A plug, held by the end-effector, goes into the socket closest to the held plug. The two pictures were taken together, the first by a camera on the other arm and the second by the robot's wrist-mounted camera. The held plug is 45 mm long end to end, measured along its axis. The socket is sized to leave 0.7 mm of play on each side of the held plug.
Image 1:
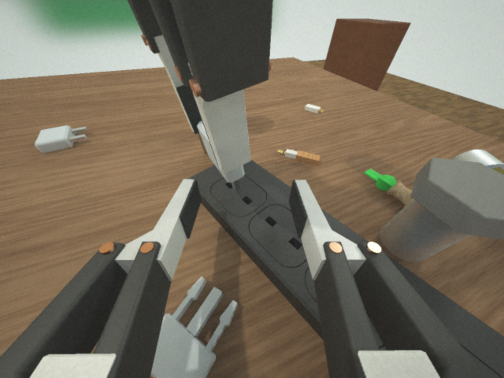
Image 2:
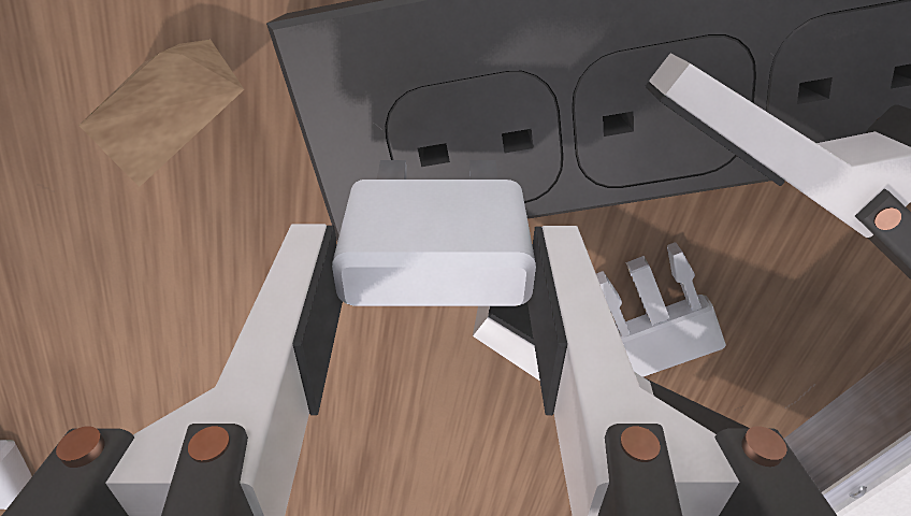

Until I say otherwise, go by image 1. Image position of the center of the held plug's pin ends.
(230, 179)
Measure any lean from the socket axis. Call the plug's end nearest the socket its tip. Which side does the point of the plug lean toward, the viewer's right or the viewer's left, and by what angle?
The viewer's right, 7°
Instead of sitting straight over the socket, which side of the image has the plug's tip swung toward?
Right
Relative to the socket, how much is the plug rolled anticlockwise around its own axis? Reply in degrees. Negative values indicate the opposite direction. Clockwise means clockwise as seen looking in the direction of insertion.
-11
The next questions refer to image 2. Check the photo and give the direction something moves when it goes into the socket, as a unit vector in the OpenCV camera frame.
[0.00, -0.50, 0.86]
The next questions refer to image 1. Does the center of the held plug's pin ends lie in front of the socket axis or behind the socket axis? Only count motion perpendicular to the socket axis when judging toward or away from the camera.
Behind
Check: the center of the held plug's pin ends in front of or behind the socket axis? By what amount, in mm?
7.8 mm behind
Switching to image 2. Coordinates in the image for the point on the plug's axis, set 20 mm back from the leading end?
(436, 211)
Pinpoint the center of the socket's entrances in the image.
(475, 148)
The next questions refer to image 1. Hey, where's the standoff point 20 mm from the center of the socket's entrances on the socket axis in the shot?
(237, 174)
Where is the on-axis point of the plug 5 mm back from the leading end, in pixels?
(228, 175)
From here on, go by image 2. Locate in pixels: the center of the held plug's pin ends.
(438, 166)
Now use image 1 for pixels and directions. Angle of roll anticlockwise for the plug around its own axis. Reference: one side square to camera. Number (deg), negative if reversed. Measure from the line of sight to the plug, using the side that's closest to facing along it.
15
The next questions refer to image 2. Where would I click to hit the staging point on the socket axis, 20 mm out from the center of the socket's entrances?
(477, 178)
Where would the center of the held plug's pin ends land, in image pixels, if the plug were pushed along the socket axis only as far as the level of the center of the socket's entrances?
(439, 155)
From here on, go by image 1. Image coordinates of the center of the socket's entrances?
(238, 192)
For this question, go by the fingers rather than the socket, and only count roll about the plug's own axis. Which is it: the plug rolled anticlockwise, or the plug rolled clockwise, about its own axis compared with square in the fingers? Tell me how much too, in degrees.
0°
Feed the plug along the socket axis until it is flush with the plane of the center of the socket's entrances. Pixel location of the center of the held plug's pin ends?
(230, 186)
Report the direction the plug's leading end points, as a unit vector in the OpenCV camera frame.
[0.10, 0.61, 0.79]
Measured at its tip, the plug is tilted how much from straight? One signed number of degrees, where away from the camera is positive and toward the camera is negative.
+4°
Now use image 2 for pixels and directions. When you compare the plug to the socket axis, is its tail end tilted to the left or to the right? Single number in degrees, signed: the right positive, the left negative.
1
